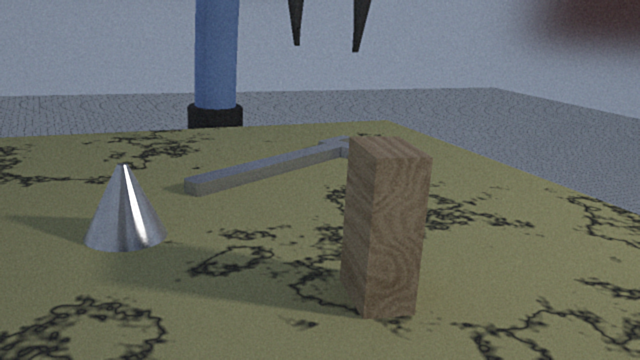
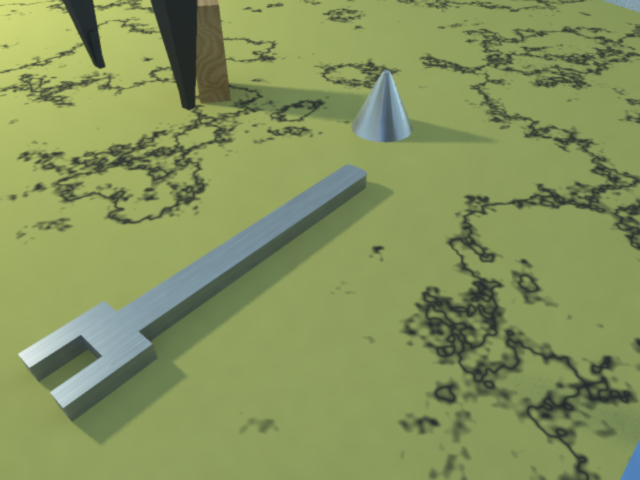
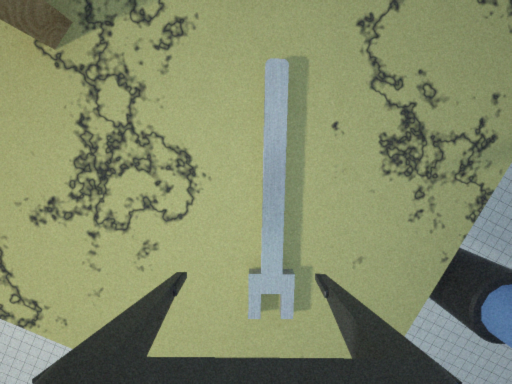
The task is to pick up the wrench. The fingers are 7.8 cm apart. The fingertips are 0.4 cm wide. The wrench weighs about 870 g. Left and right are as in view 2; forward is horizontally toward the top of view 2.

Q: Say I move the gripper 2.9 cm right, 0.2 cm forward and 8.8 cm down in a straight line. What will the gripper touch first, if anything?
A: Nothing
